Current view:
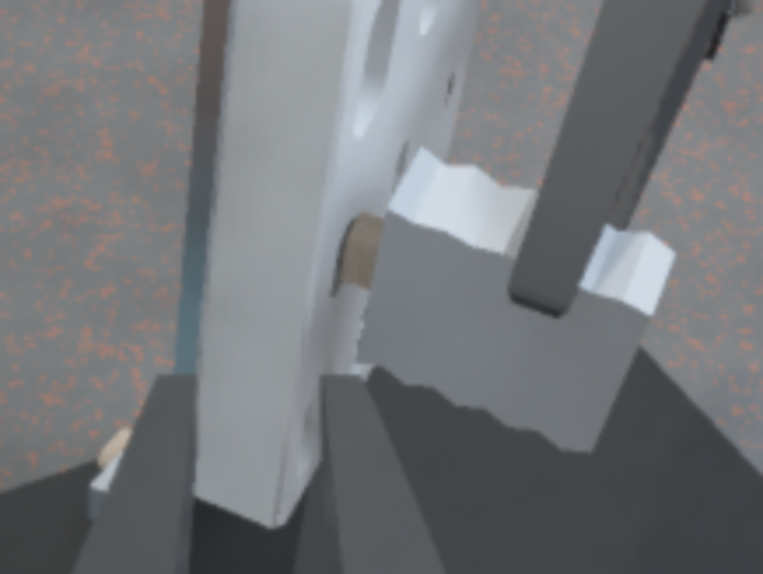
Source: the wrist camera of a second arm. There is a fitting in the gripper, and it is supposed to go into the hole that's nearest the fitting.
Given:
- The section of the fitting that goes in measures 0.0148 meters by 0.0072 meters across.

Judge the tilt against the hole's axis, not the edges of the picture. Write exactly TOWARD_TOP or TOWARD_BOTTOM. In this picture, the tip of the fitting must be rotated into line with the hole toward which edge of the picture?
TOWARD_BOTTOM
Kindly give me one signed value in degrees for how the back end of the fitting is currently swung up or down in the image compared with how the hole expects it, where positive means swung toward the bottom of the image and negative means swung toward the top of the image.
+2°
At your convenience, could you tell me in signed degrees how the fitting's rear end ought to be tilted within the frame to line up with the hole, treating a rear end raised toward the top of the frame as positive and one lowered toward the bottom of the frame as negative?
+2°
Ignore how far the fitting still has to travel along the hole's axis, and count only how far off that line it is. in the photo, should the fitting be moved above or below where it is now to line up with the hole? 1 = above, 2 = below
2
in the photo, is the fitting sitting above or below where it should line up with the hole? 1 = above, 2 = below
1
